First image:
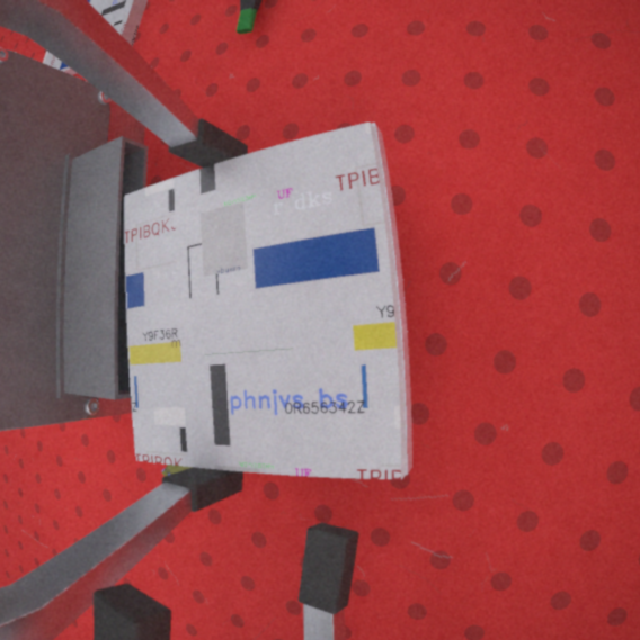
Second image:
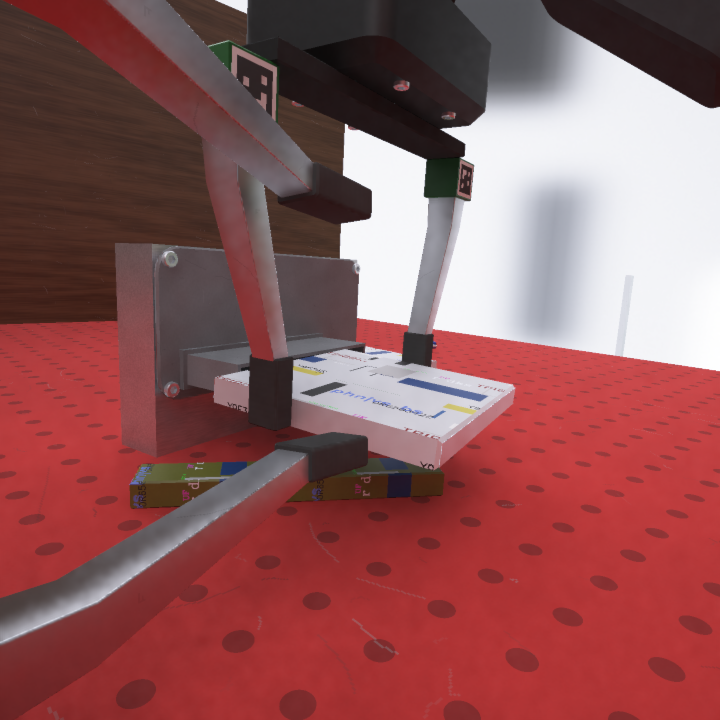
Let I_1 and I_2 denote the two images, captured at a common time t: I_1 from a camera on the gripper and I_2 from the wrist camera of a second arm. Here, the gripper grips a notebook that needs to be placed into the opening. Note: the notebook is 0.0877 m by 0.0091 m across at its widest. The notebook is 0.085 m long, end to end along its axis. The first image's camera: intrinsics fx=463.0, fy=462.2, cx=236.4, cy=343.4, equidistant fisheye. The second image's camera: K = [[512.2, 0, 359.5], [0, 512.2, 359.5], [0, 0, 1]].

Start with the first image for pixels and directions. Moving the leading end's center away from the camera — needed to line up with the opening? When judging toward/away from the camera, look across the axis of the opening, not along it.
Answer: Yes
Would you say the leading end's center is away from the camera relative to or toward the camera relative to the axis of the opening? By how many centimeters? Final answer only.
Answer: Toward, 0.47 cm
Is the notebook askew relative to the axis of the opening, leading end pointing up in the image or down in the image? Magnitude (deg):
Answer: Down, 3°
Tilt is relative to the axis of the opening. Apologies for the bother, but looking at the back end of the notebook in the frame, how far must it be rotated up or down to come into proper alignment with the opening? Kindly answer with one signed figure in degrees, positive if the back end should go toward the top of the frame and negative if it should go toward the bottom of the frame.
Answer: -3°
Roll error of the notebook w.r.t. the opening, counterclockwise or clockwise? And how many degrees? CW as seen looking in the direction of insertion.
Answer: 0°
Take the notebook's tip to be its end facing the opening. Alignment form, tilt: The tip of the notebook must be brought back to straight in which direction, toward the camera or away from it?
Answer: The tip must be brought back 4° away from the camera.
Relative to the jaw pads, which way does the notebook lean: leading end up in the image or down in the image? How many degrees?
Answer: Down, 5°
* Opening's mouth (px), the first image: (129, 263)
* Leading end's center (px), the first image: (134, 325)
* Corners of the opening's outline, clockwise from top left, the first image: (125, 141), (144, 149), (139, 392), (118, 394)
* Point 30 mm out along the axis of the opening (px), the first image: (196, 252)
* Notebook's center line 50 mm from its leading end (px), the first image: (270, 308)
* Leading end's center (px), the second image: (288, 370)
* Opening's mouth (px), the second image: (311, 365)
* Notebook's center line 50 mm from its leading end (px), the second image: (393, 396)
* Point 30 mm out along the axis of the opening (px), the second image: (365, 375)
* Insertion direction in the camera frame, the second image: [-0.83, -0.13, 0.54]
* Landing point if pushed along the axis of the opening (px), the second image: (280, 369)
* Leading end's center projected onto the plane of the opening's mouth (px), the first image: (125, 326)
